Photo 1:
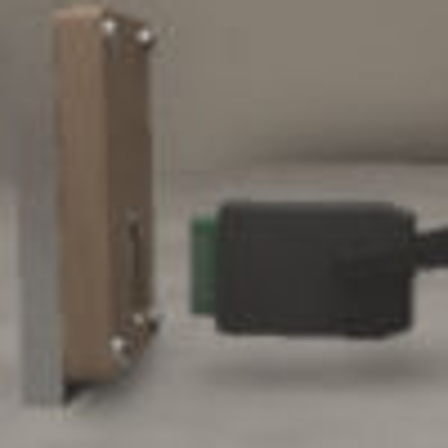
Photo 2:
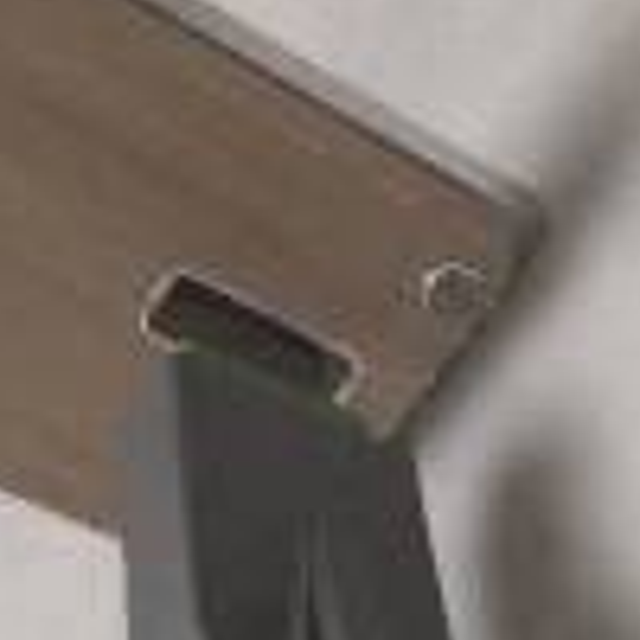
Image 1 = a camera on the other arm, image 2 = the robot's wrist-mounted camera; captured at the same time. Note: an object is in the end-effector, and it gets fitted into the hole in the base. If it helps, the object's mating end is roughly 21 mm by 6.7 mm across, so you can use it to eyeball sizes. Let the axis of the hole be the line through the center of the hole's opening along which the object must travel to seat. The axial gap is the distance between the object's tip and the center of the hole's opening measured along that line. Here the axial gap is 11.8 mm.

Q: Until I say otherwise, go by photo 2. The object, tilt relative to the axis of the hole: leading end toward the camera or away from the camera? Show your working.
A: Leading end at (262,401)
20 mm back along its center line: (281,541)
If it were straight, that would be at (280,528)
The difference has a component of 13.8 px away from the camera
At about 8.92 px/mm, that's 13.8 / 8.92 = 1.5 mm
Its tail end leans asin(1.5 / 20) = 4° that way, so its leading end points toward the camera
Answer: toward
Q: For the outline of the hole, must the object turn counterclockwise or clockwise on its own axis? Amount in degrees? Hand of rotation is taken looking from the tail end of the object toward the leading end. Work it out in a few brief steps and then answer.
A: Across its leading end, its midline runs from (167,357) to (353,442)
Matched to the hole, that would run from (167,357) to (353,442)
So it's rolled about 0°
Answer: 0°
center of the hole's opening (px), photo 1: (137,269)
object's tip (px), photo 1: (193,265)
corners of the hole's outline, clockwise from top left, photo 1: (132,219), (139,216), (141,317), (134,323)
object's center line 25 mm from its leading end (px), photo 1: (311,269)
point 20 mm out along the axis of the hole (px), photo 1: (231,268)
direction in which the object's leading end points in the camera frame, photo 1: [-0.94, 0.02, 0.34]
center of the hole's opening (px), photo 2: (252,345)
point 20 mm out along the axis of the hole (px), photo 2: (269,461)
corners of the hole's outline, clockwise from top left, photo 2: (177,268), (362,363), (323,416), (139,326)
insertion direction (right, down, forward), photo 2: [-0.12, -0.69, 0.71]
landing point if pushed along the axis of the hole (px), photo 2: (253,334)
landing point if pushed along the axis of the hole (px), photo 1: (138,266)
